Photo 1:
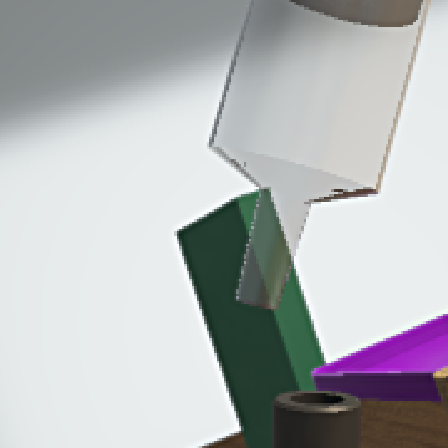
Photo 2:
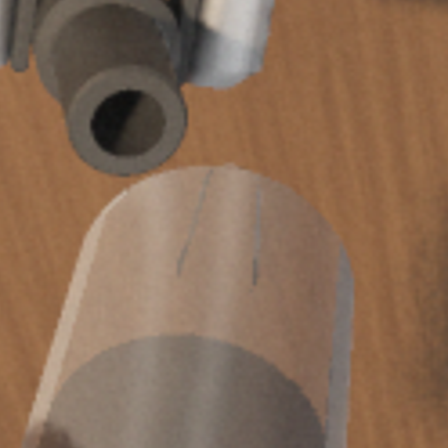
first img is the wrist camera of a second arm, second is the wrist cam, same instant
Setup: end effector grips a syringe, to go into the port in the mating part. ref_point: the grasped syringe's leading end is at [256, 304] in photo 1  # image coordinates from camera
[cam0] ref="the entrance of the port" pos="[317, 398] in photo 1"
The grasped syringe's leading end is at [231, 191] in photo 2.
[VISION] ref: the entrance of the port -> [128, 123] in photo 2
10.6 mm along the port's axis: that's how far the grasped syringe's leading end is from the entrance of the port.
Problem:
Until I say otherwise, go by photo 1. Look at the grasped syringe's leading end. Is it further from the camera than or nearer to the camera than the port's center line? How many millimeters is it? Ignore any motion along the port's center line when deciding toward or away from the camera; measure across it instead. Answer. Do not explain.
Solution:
further, 0.4 mm
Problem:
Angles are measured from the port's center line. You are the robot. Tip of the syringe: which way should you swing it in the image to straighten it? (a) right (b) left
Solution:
a
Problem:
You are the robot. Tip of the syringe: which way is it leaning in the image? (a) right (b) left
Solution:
b
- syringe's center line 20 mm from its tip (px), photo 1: [303, 132]
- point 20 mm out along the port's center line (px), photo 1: [320, 221]
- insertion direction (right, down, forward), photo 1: [-0.02, 0.99, 0.12]
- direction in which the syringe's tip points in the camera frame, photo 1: [-0.26, 0.96, 0.09]
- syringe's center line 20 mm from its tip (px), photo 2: [208, 322]
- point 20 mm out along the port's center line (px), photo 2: [160, 242]
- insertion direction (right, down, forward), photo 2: [-0.10, -0.51, 0.86]
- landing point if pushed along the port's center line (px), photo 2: [210, 132]
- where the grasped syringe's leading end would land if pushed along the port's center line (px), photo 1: [256, 397]
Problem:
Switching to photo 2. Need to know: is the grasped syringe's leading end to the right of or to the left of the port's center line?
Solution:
right
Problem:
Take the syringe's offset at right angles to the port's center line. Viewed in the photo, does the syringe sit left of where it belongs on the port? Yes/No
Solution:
No
